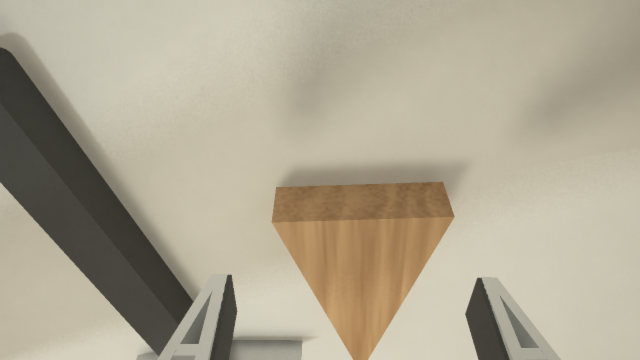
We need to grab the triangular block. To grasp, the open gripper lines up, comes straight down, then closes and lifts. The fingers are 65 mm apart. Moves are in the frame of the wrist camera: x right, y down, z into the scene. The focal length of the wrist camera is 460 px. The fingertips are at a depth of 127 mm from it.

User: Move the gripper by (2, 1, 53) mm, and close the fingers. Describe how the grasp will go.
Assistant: It's held firmly, and lifts cleanly.
